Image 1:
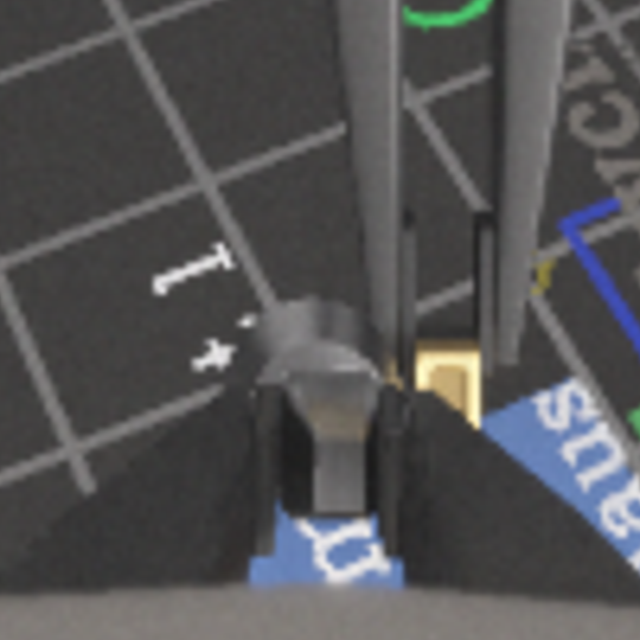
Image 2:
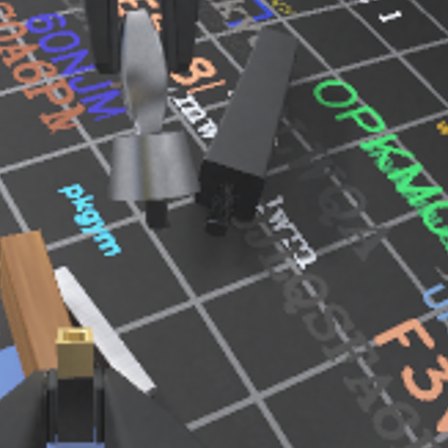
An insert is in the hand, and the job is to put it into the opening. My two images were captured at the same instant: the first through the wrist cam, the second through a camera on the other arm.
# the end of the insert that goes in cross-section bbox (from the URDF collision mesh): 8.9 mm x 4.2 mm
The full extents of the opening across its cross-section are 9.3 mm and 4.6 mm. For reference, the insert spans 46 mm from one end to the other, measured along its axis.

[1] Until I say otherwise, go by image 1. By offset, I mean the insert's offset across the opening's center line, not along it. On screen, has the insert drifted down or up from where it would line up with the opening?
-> Up

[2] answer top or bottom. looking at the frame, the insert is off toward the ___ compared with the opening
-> top
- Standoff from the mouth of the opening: 26.0 mm
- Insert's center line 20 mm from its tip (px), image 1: (319, 416)

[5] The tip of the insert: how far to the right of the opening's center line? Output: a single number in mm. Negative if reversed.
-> -17.9

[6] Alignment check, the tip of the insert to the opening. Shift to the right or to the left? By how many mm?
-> Right, 17.9 mm
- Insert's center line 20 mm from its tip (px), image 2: (148, 132)
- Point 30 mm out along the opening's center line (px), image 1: (462, 458)
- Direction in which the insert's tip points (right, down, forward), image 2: [0.11, 0.98, 0.17]
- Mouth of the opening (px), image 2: (75, 335)
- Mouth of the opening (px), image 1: (448, 403)

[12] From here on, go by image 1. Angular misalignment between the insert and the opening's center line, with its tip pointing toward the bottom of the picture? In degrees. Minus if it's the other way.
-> -0.2
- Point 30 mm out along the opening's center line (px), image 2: (73, 204)
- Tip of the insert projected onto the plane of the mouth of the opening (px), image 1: (308, 339)
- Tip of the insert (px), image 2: (157, 226)
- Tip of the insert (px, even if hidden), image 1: (305, 378)
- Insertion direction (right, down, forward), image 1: [0.09, -0.07, 0.99]
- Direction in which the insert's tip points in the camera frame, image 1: [0.00, -0.08, 1.00]
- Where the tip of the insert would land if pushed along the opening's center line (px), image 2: (156, 343)
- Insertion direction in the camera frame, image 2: [0.03, 0.98, 0.18]

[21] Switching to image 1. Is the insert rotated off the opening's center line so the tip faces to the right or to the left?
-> Left

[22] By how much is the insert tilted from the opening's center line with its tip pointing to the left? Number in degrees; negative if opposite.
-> 4.9

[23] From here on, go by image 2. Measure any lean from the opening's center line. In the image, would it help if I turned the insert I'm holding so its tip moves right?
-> No

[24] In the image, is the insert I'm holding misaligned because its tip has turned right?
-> Yes
